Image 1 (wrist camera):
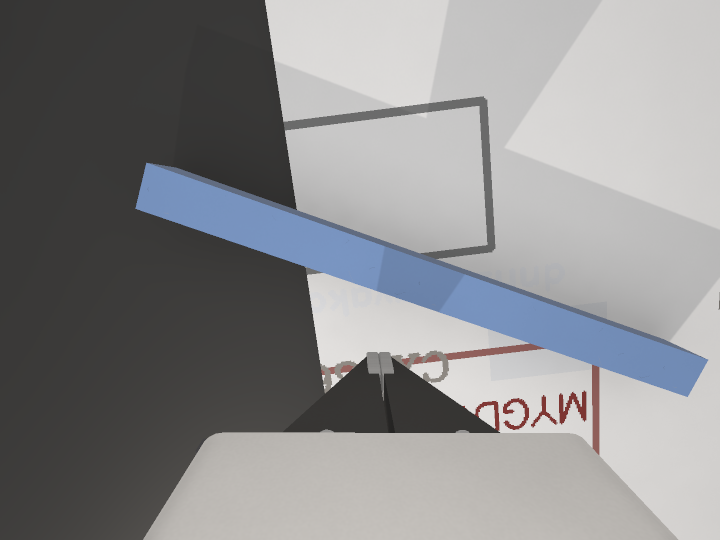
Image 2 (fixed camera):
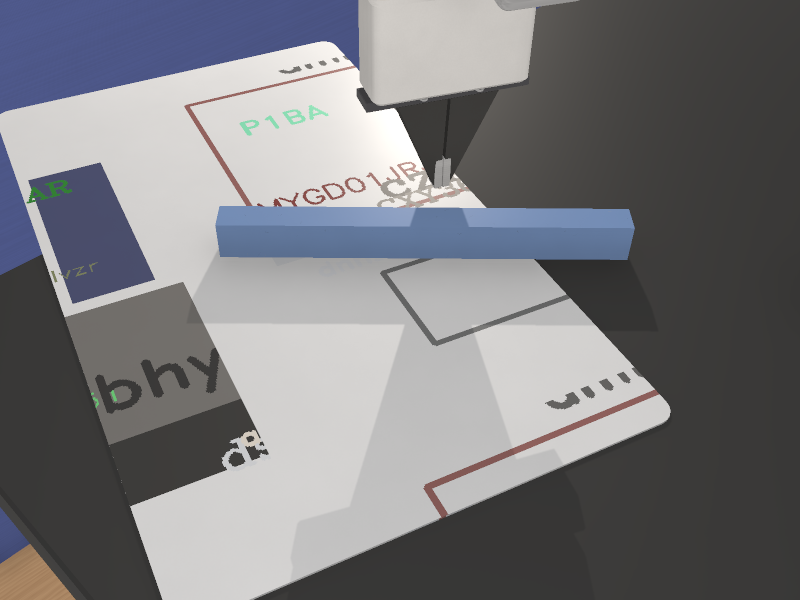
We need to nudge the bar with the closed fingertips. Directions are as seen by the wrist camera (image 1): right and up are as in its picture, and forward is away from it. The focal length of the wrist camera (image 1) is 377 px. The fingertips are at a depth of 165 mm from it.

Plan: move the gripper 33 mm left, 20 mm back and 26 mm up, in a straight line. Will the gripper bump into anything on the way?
No

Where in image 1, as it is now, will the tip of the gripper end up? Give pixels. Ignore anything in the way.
(296, 310)

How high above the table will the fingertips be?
34 mm

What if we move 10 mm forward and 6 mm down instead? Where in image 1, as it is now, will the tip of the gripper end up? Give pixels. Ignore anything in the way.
(377, 372)

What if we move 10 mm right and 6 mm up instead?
(400, 350)

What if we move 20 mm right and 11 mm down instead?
(424, 388)

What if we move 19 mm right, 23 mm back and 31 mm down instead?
(430, 460)

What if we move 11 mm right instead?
(402, 364)

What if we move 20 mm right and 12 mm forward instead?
(420, 357)
